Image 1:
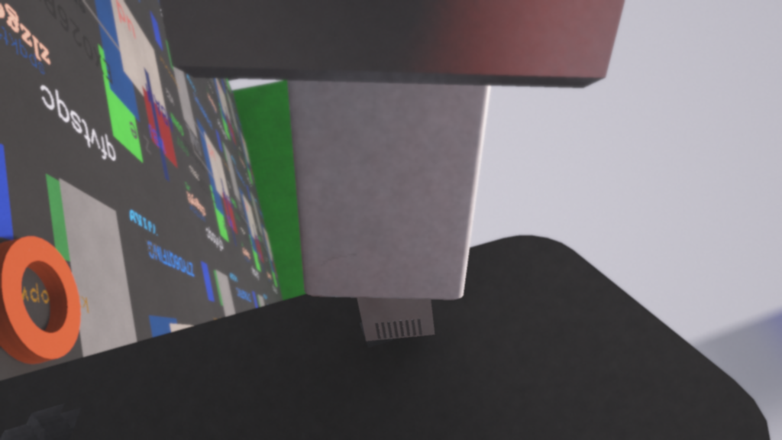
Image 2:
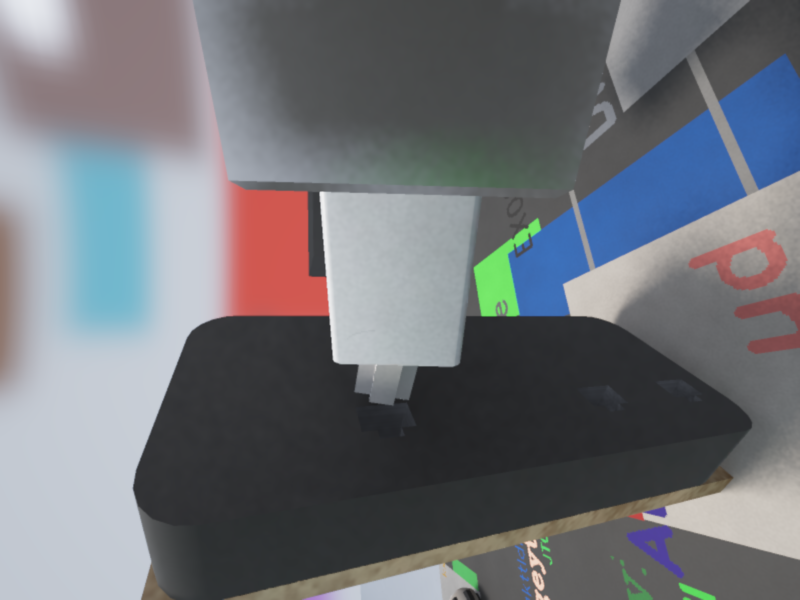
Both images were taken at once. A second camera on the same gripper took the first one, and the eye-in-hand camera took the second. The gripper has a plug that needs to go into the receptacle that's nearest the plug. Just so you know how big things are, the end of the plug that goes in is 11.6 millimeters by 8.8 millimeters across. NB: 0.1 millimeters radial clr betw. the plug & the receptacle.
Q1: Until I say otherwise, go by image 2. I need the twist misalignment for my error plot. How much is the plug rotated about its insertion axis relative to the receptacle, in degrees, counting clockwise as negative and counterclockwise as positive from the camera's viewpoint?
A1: -17°

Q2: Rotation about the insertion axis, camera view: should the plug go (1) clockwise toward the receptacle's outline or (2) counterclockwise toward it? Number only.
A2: 2

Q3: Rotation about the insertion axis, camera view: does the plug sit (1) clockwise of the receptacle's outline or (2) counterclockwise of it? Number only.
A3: 1

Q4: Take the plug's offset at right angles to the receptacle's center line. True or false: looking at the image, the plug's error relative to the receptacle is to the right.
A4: False

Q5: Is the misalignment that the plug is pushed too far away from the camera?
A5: Yes
